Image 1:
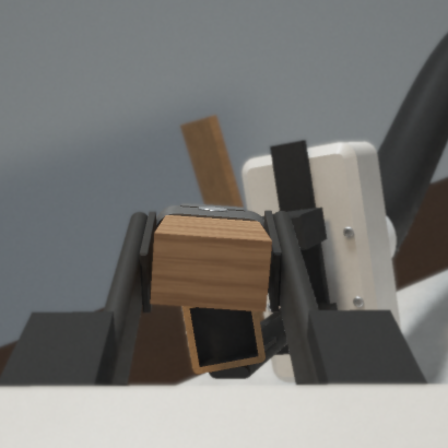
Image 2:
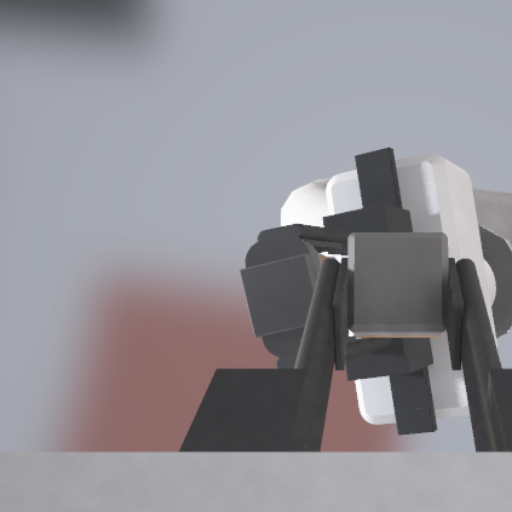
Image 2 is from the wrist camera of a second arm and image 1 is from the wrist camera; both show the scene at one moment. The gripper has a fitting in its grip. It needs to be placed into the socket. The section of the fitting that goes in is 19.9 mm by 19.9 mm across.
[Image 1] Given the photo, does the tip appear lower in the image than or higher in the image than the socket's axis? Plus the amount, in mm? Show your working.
Tip at (210, 235), socket at (224, 332)
Gap along the axis ≈ 2.6 mm
Pushed straight in, it lands at (209, 234)
Its miss has a component of 98.1 px up in the image
Scale that way ≈ 2.98 px/mm
Offset = 98.1 / 2.98 = 32.9 mm
Answer: higher, 32.9 mm
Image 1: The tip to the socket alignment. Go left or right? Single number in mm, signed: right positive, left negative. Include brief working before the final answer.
Tip at (210, 235), socket at (224, 332)
Gap along the axis ≈ 2.6 mm
Pushed straight in, it lands at (209, 234)
Its miss has a component of 14.7 px left
Scale that way ≈ 2.99 px/mm
Offset = 14.7 / 2.99 = 4.9 mm
Answer: 4.9
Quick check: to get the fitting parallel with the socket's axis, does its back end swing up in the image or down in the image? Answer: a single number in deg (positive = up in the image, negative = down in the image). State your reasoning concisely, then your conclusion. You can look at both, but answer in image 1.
Tip at (210, 235)
50 mm back along its center line: (210, 262)
If it were straight, that would be at (228, 247)
The difference has a component of 15.3 px down in the image
At about 4.04 px/mm, that's 15.3 / 4.04 = 3.8 mm
Its back end leans asin(3.8 / 50) = 4° that way, so its tip points up in the image
Answer: 4
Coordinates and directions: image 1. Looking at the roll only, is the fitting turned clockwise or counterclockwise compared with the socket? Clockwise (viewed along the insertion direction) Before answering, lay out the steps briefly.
Across its tip, its midline runs from (181, 233) to (239, 237)
Matched to the socket, that would run from (181, 239) to (239, 230)
So it's rolled about 13° clockwise
Answer: clockwise
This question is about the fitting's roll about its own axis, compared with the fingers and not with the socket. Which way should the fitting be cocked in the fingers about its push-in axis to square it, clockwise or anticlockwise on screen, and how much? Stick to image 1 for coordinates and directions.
anticlockwise, 4°
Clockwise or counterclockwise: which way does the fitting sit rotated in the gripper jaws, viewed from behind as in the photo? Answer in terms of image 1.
Clockwise
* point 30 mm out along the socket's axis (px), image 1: (236, 355)
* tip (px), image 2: (279, 295)
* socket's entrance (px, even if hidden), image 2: (398, 292)
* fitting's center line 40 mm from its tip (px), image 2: (307, 297)
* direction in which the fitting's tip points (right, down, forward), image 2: [-0.06, -0.02, -1.00]
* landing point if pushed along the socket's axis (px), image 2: (278, 294)
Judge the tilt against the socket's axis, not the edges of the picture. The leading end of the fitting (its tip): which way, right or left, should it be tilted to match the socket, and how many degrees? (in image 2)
Right, 3°
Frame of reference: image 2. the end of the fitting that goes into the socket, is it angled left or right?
left
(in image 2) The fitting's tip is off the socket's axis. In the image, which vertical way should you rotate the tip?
Up
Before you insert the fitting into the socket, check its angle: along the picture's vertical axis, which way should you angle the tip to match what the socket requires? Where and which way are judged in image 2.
Up
